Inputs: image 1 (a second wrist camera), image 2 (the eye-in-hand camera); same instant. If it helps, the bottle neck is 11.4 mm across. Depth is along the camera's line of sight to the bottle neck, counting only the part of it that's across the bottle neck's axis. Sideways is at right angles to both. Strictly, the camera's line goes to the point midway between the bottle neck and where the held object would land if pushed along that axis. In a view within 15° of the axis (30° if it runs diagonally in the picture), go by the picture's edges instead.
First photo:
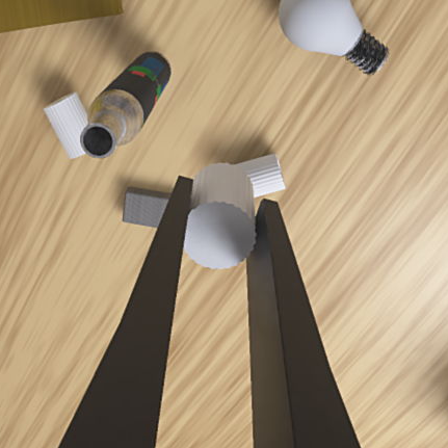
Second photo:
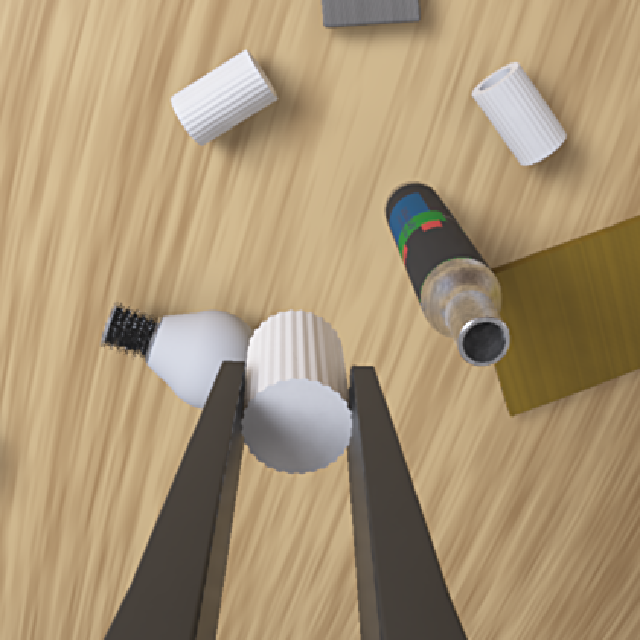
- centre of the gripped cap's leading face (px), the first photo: [221, 192]
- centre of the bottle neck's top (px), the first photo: [97, 141]
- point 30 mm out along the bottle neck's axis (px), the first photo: [70, 178]
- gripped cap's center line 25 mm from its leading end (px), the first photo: [218, 230]
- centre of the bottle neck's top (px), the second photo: [484, 342]
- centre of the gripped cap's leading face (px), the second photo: [295, 353]
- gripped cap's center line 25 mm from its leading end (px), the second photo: [297, 418]
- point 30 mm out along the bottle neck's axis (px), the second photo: [519, 409]
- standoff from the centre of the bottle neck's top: 10.0 mm
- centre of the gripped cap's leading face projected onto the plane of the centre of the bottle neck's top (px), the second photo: [295, 333]
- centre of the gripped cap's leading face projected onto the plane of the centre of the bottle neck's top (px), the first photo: [222, 179]

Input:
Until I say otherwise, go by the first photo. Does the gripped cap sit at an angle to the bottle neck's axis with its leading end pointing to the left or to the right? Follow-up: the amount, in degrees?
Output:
right, 1°

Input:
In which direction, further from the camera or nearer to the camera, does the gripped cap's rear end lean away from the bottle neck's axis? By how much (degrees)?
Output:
nearer, 1°
